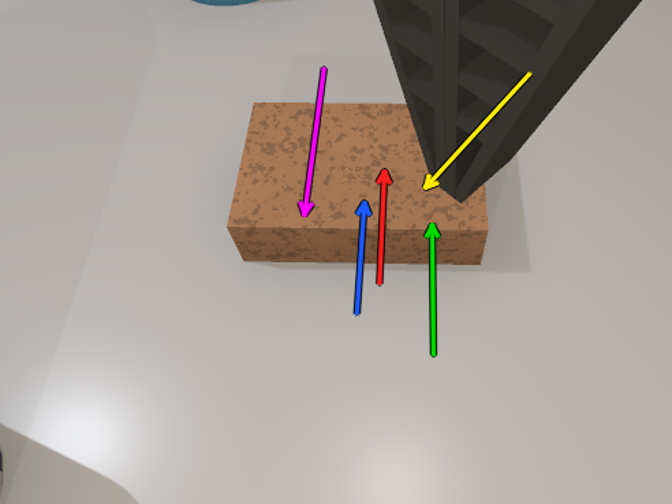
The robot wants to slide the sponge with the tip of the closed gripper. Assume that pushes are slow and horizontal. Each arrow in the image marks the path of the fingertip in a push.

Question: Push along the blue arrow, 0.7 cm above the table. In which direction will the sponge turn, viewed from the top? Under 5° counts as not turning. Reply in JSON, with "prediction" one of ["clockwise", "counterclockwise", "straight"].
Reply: {"prediction": "straight"}
